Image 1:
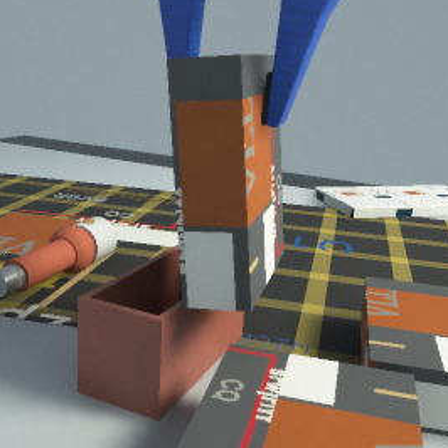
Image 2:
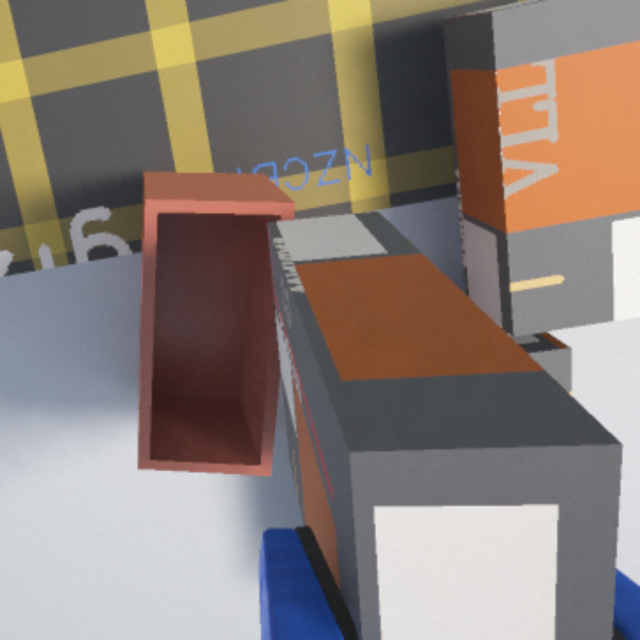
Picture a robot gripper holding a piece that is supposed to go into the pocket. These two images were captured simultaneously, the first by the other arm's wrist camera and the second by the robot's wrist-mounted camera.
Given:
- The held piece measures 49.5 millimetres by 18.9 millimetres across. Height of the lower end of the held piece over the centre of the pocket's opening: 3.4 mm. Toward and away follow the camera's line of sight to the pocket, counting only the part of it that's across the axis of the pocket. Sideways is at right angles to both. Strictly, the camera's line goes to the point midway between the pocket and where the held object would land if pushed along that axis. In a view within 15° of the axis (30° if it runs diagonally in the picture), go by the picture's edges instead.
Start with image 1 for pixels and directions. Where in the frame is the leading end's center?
[238, 276]
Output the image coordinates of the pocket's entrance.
[171, 276]
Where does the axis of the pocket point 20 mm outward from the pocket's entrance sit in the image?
[173, 215]
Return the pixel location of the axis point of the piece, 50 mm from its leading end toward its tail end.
[231, 111]
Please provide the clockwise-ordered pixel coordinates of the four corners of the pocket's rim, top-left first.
[89, 297], [180, 246], [238, 258], [158, 315]
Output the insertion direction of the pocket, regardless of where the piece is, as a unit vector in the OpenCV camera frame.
[-0.05, 0.98, 0.21]
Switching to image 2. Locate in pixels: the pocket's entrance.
[211, 345]
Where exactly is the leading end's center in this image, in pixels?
[330, 343]
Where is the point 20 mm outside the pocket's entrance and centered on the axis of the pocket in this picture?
[225, 399]
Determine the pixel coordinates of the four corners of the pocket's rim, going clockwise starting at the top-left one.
[157, 212], [281, 214], [260, 465], [149, 460]
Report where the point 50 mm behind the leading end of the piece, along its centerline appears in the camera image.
[420, 553]
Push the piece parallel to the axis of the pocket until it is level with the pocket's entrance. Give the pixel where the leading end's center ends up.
[325, 335]
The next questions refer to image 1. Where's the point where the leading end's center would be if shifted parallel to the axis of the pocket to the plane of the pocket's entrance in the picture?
[238, 287]
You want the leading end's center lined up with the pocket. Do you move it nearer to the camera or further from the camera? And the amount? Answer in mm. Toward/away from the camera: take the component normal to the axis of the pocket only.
further, 7 mm
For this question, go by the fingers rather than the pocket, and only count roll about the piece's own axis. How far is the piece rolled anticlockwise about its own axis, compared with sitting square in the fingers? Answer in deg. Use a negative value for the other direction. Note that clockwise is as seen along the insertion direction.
+9
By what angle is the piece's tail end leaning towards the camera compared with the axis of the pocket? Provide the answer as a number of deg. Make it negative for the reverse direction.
-1
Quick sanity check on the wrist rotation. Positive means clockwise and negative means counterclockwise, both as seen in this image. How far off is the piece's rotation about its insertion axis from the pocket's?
-9°
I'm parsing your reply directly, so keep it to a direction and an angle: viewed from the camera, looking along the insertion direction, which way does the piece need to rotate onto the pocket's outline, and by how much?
clockwise 9°
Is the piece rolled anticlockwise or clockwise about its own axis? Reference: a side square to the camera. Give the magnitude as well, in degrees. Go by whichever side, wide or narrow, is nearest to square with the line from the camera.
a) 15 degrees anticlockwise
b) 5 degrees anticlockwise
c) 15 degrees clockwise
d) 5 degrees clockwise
c
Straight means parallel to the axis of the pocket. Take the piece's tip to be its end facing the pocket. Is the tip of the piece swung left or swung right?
It's swung right.
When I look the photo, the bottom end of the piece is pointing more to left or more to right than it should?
right
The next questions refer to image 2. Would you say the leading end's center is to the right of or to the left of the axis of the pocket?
right
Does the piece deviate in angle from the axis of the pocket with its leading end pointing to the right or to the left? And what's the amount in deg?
right, 6 degrees
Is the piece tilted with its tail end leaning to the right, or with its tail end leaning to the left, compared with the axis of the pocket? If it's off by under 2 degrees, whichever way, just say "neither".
left
